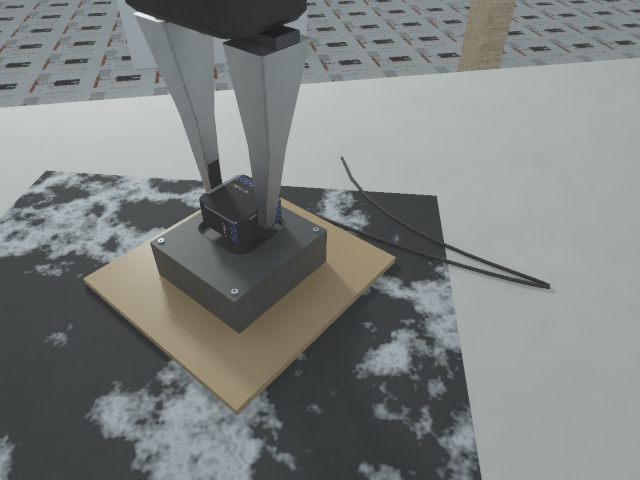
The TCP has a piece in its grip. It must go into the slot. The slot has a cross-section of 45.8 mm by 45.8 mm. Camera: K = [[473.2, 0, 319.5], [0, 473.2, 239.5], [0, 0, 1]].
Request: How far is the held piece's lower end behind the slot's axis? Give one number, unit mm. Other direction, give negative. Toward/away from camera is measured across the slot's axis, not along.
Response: 0.8
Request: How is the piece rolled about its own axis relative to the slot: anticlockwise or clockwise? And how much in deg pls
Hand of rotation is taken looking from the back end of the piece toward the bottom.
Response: 0°
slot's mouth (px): (242,225)
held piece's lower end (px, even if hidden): (242,219)
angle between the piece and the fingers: 0°
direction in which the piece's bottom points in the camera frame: [-0.01, 0.76, 0.65]
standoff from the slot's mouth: 4.8 mm
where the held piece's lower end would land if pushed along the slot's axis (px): (243,224)
